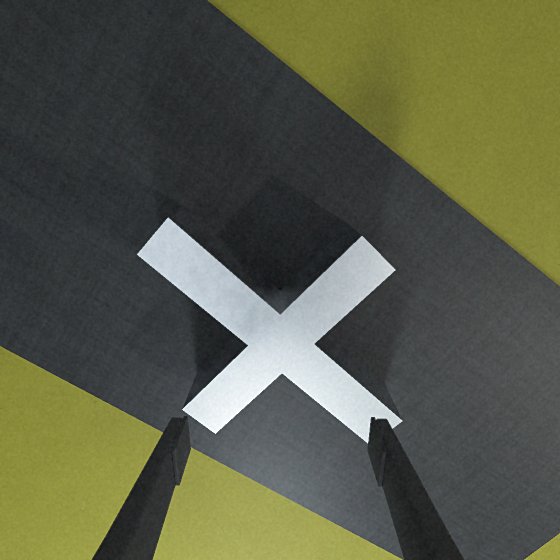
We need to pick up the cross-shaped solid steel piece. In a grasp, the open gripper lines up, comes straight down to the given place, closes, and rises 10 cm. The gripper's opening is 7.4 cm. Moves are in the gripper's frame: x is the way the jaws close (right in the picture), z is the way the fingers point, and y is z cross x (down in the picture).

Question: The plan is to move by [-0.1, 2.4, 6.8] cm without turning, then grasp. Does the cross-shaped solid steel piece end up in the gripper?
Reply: No.

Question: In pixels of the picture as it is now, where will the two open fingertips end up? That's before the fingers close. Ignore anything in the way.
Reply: [218, 382] and [337, 382]

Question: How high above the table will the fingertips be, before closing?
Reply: 0.9 cm
